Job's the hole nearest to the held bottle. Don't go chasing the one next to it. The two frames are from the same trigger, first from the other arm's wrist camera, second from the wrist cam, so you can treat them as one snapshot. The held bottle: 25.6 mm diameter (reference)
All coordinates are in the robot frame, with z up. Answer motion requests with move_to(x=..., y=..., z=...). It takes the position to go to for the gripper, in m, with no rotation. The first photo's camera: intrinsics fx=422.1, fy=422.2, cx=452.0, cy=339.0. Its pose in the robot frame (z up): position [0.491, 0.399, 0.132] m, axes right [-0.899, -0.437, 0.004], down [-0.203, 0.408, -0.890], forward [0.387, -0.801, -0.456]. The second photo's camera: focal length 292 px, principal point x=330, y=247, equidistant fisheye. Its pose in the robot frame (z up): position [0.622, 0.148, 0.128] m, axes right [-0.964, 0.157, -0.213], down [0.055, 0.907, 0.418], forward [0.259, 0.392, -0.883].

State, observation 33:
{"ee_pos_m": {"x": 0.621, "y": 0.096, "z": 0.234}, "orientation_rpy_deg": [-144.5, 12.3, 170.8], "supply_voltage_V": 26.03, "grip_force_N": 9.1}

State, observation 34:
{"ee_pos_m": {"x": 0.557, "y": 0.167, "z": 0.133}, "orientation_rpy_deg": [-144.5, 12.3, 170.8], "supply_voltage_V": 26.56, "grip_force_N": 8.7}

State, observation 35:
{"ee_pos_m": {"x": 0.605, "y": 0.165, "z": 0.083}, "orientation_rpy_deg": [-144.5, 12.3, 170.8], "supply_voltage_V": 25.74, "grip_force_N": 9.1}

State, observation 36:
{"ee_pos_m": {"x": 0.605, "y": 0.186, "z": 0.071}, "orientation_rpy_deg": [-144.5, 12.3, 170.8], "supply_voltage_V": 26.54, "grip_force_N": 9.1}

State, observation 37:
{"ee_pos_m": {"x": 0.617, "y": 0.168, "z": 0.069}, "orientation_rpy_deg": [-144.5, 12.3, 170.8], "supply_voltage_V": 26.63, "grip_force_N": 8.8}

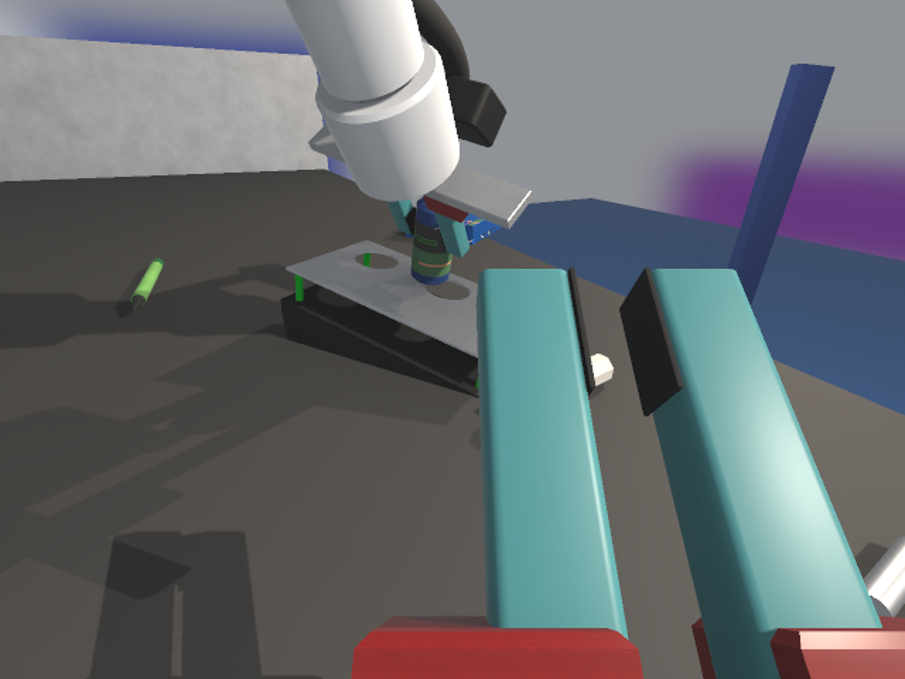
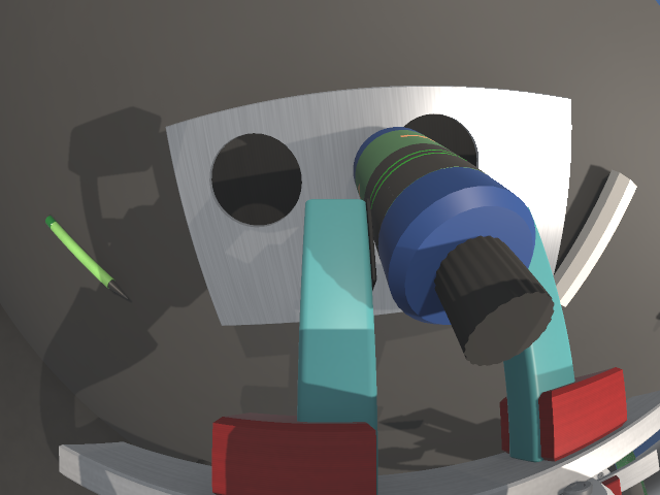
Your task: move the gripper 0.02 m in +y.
move_to(x=0.617, y=0.188, z=0.069)

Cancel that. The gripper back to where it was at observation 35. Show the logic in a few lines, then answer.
Now at {"x": 0.617, "y": 0.168, "z": 0.069}
Move by {"x": -0.012, "y": -0.003, "z": 0.014}
x: 0.617 - 0.012 = 0.605
y: 0.168 - 0.003 = 0.165
z: 0.069 + 0.014 = 0.083
=> move_to(x=0.605, y=0.165, z=0.083)

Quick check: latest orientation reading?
[-144.5, 12.3, 170.8]
